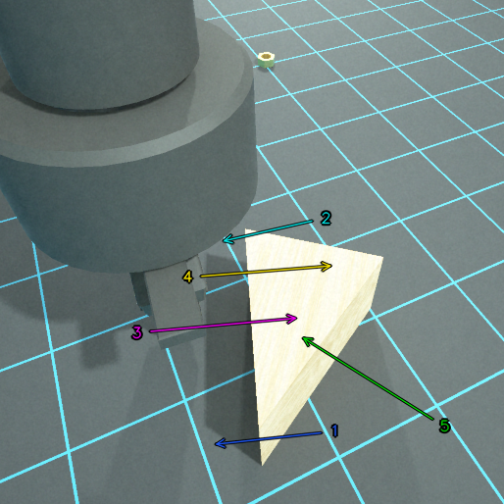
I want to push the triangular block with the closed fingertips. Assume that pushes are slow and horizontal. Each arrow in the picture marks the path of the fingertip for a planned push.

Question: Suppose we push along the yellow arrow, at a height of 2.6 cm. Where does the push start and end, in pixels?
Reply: From [201, 276] to [330, 265]

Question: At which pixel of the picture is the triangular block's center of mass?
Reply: [296, 319]

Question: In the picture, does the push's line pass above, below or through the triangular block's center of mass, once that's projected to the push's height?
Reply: Above it

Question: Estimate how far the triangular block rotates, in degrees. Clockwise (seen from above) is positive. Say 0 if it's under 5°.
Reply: 57
